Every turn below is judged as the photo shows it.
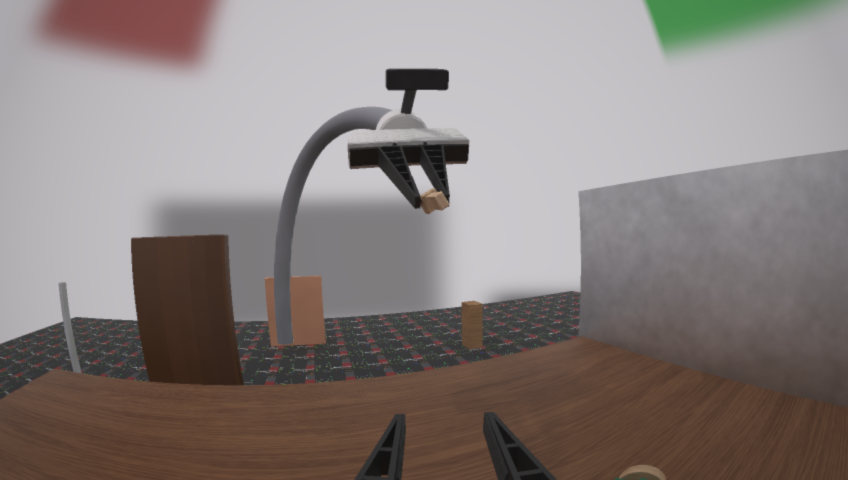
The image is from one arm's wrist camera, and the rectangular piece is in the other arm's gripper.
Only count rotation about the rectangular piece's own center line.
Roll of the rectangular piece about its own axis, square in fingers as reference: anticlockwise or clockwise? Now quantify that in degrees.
Anticlockwise, 28.7 degrees
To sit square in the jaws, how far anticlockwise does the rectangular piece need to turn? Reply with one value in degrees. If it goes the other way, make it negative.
-28.7
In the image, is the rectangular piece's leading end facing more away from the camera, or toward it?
Toward
